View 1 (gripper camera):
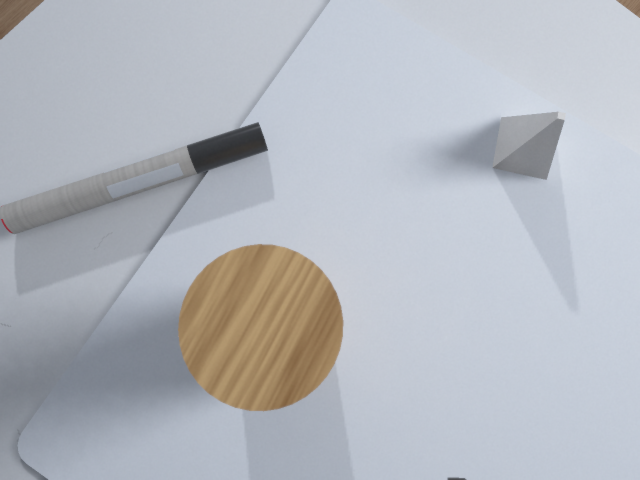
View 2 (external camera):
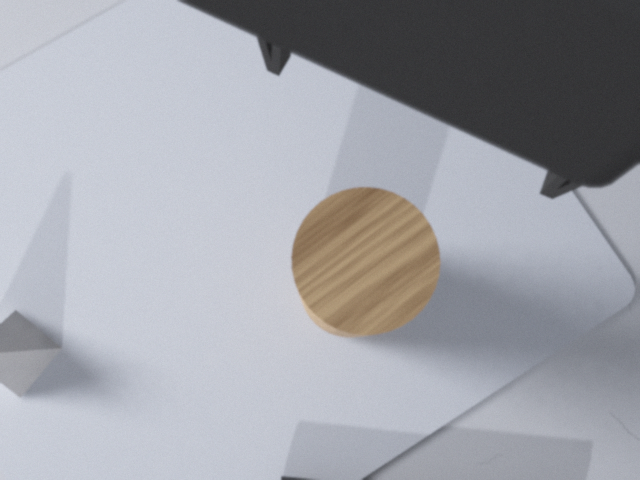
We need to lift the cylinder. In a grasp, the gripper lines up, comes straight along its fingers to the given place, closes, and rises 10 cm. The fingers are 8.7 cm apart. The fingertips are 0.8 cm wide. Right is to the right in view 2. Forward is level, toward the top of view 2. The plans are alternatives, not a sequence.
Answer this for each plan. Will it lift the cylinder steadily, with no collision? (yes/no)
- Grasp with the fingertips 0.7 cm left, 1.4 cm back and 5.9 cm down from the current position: no
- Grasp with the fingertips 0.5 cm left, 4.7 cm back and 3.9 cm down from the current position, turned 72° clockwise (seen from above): yes
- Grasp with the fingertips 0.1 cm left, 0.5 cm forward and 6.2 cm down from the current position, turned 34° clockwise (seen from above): no
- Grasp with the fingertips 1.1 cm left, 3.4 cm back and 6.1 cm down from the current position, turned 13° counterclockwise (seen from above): yes
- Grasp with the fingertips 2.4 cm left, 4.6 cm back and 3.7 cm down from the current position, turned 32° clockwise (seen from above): yes
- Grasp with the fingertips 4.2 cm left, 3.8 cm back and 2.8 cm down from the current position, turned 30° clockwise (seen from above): no
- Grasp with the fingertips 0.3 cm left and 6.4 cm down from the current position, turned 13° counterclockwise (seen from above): no
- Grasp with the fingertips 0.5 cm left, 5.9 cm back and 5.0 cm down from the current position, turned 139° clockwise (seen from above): no
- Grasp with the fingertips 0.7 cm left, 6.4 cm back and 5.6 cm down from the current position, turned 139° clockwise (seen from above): no
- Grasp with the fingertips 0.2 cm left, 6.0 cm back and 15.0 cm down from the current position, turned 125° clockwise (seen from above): no
